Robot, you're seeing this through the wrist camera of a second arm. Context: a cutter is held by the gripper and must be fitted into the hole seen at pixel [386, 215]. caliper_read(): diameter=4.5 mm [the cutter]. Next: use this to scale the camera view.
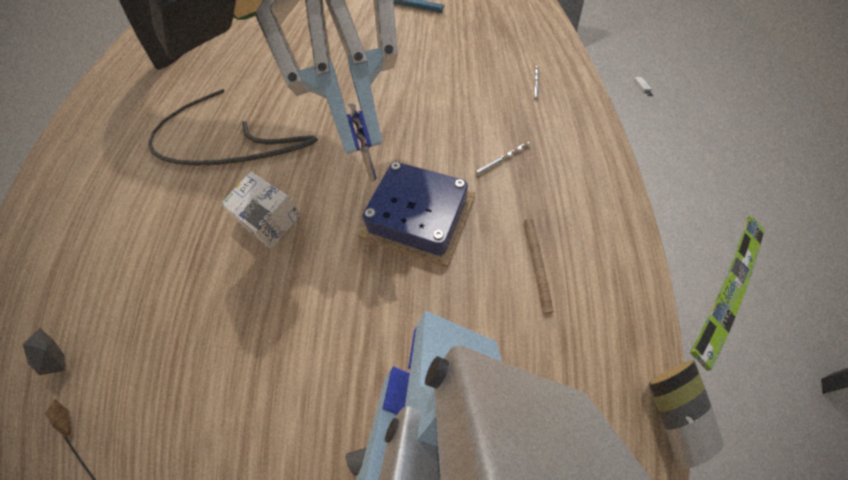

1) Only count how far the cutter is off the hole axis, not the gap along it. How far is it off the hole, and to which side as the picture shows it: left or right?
2 mm to the left
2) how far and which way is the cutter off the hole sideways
2 mm left
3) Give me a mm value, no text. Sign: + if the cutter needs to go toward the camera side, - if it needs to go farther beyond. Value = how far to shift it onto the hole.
9
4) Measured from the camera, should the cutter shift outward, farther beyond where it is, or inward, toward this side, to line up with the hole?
Inward
